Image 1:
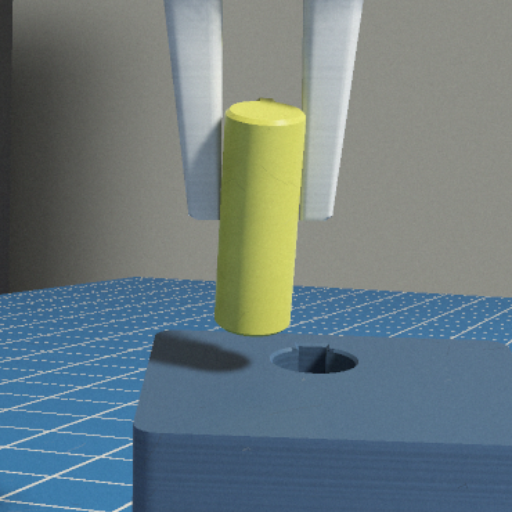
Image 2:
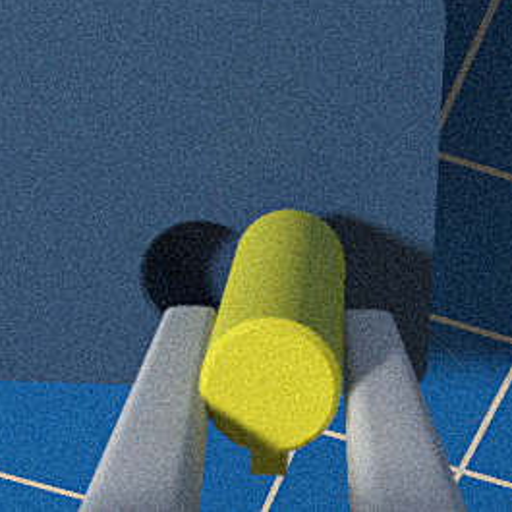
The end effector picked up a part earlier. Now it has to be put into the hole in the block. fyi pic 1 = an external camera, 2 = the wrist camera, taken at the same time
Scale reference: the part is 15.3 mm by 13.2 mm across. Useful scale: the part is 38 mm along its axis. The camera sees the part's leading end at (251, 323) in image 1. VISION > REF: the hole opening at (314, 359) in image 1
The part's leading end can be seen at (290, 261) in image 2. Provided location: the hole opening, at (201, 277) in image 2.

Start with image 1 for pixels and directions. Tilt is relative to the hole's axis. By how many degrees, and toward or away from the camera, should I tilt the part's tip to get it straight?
7 degrees, toward the camera.

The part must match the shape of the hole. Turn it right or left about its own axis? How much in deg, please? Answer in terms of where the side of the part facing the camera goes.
0°

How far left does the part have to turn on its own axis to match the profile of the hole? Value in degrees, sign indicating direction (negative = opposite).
0

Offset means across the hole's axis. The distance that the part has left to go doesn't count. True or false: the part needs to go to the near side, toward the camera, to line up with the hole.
False

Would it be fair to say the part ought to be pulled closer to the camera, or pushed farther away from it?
pushed

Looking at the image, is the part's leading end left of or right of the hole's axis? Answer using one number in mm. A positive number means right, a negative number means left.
-11.3

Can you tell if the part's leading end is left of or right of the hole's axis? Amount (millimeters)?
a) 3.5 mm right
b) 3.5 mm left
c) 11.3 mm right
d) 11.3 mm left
d

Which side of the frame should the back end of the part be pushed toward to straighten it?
Left

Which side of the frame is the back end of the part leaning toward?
Right
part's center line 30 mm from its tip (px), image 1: (262, 156)
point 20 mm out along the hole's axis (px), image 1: (319, 251)
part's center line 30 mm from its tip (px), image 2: (275, 356)
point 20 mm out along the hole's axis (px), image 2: (186, 354)
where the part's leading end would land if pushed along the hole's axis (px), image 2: (291, 233)
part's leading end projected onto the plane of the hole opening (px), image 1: (250, 368)
